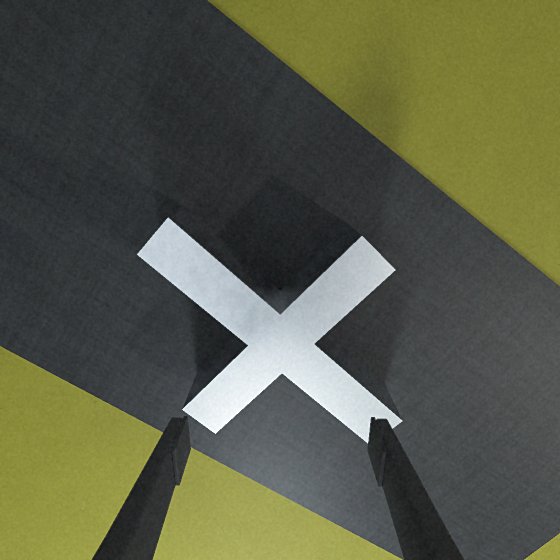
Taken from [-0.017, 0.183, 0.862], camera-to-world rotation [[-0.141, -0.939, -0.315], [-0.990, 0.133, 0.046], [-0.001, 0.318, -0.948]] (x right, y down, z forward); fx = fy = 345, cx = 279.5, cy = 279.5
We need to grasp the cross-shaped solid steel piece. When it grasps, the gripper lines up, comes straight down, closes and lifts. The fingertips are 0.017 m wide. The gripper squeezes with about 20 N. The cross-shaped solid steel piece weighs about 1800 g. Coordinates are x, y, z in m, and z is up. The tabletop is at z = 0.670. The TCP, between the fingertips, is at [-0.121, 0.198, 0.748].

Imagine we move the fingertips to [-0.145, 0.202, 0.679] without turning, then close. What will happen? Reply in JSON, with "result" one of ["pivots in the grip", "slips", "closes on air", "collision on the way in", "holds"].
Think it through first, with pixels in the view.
Open fingertips: [218, 382] and [337, 382]
Their height above the table: 0.009 m
Way in: a finger hits the cross-shaped solid steel piece at [348, 397].
Answer: {"result": "collision on the way in"}
